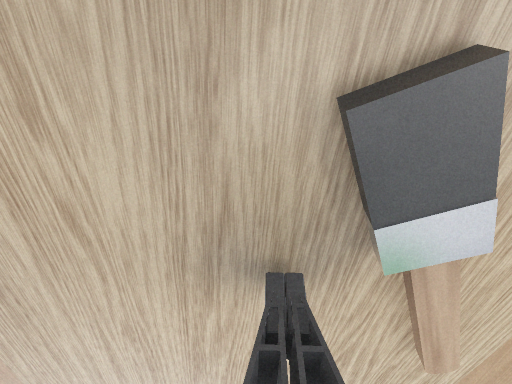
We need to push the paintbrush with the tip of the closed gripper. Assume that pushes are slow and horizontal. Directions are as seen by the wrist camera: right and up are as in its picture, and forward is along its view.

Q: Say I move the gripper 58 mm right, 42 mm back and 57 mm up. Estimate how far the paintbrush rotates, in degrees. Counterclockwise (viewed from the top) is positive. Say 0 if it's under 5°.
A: -27

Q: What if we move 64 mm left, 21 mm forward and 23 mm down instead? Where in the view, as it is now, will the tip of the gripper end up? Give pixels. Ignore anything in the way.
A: [158, 317]
